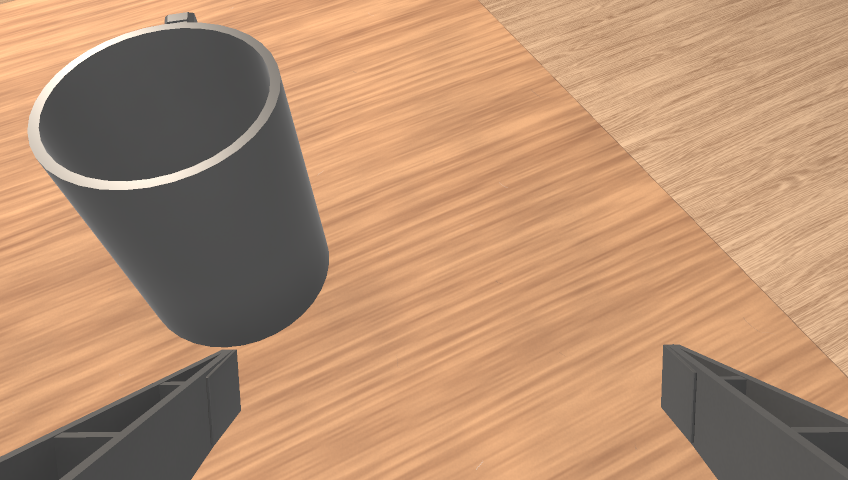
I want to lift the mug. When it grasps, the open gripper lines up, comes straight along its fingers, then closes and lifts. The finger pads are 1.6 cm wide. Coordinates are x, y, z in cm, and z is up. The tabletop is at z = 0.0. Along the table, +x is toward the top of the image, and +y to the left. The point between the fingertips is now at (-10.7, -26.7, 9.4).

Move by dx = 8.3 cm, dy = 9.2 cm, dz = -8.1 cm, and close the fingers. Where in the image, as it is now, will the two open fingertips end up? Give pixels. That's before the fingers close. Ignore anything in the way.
(114, 281) and (352, 277)

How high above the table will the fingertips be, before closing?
1.3 cm

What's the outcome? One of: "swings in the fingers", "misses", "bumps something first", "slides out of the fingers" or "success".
success

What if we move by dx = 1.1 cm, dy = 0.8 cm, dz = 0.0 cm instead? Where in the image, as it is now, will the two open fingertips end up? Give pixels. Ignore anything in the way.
(214, 342) and (618, 337)

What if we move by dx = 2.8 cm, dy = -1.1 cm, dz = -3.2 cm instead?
(316, 339) and (648, 335)
